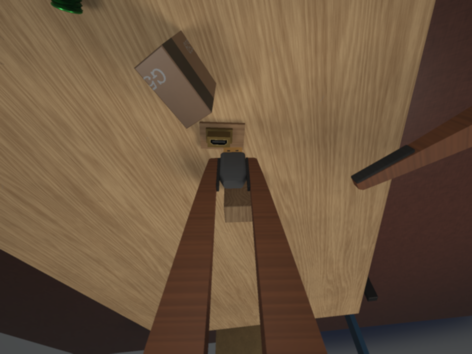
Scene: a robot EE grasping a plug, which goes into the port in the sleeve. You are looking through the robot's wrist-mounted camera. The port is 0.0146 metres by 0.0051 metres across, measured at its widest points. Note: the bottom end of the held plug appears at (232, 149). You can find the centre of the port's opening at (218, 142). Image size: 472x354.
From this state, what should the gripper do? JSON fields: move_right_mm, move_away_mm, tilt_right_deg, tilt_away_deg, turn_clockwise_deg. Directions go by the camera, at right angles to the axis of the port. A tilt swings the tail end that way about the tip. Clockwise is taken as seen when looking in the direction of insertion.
{"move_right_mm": -11.5, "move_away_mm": 9.6, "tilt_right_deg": 0, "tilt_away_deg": -6, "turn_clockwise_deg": 3}
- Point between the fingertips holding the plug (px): (232, 159)
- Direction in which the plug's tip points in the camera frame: [-0.02, -0.72, 0.70]
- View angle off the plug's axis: 39°
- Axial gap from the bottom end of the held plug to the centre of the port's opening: 25 mm
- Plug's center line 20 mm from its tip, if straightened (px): (233, 165)
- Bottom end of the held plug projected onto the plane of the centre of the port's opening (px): (232, 133)
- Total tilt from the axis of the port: 6°
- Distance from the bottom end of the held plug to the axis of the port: 15 mm
